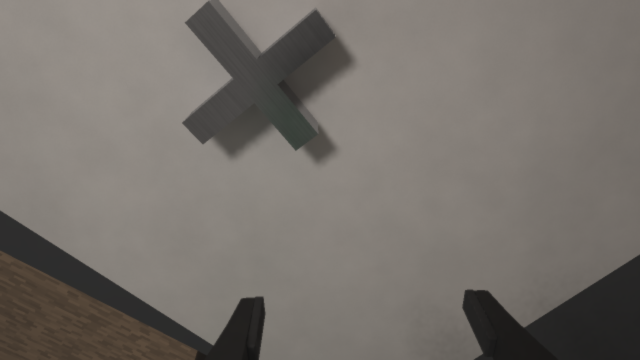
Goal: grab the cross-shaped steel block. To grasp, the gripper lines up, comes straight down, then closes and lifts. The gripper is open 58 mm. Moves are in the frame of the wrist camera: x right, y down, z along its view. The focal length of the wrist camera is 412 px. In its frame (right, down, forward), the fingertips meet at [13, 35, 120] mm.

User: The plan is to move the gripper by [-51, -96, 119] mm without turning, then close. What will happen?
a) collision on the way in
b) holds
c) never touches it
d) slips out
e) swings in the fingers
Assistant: b

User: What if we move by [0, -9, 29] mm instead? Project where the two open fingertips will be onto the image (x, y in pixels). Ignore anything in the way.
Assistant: [275, 256] and [435, 251]

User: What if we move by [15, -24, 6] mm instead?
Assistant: [314, 221] and [503, 215]

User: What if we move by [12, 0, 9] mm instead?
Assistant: [305, 295] and [490, 289]

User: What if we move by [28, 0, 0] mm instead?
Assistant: [359, 304] and [557, 298]

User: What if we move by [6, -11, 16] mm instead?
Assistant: [289, 256] and [464, 250]

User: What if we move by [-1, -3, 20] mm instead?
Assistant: [269, 278] and [439, 272]

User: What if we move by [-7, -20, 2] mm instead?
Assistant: [242, 236] and [436, 229]

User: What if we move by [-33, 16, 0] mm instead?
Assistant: [151, 359] and [350, 353]
